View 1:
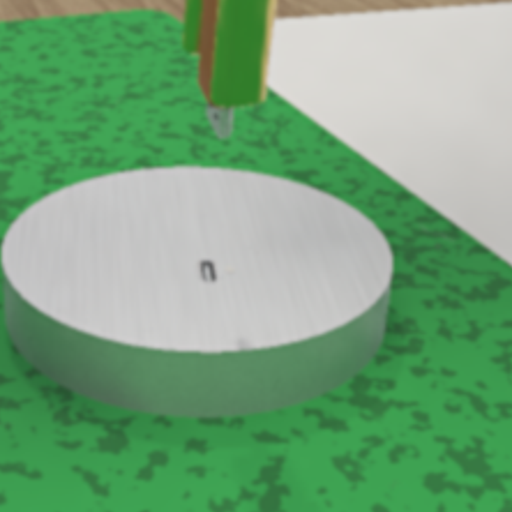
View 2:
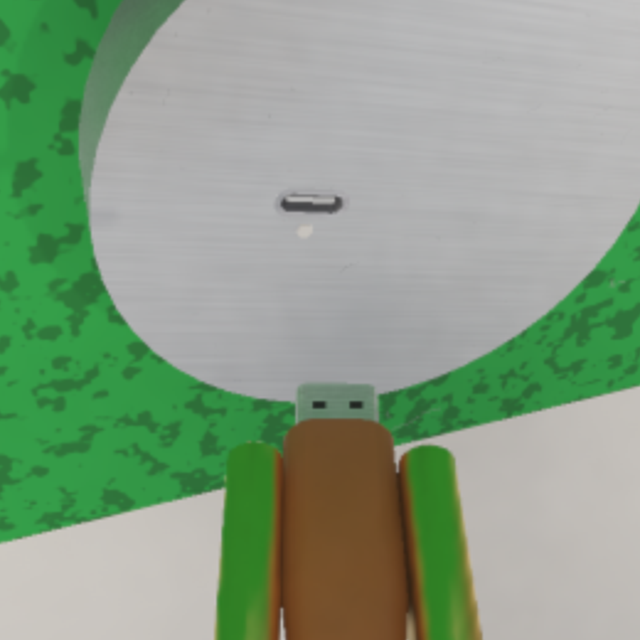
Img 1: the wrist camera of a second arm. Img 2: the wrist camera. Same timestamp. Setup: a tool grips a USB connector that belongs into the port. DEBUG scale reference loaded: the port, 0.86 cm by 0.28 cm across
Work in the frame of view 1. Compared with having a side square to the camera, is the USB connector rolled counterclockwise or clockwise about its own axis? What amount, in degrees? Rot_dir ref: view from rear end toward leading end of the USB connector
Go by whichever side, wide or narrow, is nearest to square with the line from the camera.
21.2° counterclockwise

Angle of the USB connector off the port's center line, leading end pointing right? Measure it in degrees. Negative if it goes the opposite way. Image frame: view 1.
-2.2

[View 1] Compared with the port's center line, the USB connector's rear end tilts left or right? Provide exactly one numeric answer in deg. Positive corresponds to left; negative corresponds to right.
-2.2

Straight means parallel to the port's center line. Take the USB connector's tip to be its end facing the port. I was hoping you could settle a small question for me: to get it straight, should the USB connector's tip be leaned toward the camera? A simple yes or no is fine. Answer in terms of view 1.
Yes

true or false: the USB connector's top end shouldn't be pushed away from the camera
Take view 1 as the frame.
false

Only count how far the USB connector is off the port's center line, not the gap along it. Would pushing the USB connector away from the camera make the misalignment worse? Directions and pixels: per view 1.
No

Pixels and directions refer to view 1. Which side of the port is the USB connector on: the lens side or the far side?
the lens side

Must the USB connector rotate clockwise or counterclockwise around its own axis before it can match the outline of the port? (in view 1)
Clockwise

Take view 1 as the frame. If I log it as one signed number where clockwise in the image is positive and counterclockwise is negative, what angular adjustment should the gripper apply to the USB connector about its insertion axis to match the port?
13.2°
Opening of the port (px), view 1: (208, 271)
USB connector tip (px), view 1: (218, 125)
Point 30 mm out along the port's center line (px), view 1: (213, 126)
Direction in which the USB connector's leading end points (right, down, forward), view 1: [-0.07, 0.73, 0.68]
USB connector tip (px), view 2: (336, 390)
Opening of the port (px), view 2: (312, 203)
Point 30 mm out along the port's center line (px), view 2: (385, 368)
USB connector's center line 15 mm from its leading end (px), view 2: (340, 506)
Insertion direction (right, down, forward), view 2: [-0.23, -0.72, 0.66]
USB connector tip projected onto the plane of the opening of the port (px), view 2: (263, 201)
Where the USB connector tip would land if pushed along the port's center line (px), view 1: (211, 288)
